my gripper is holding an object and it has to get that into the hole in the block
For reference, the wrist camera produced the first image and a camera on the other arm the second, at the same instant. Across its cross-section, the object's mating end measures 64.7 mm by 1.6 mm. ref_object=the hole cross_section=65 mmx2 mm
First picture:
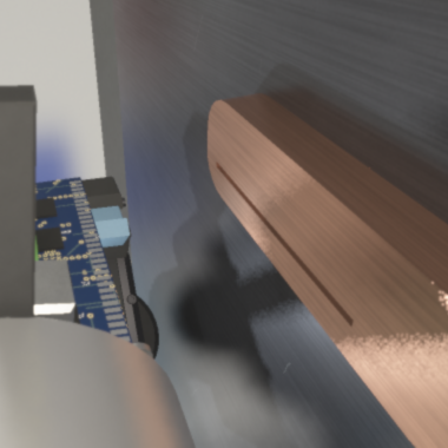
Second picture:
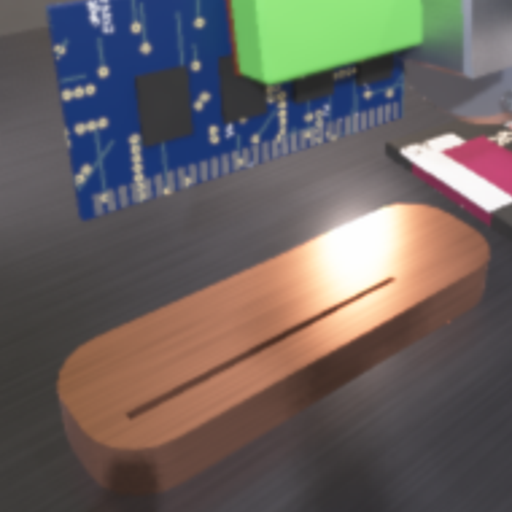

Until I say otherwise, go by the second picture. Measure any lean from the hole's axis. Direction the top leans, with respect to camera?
Away from the camera.

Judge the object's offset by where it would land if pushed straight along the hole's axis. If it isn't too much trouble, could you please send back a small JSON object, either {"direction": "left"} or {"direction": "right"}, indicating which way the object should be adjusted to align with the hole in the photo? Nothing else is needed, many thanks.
{"direction": "right"}

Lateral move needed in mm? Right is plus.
2.4 mm

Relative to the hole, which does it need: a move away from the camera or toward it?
away

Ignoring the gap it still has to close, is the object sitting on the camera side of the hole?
Yes

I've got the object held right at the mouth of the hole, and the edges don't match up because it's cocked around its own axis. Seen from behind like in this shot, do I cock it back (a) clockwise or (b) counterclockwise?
b

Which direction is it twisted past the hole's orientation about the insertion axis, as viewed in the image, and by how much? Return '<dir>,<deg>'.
clockwise,2

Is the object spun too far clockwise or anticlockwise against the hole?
clockwise
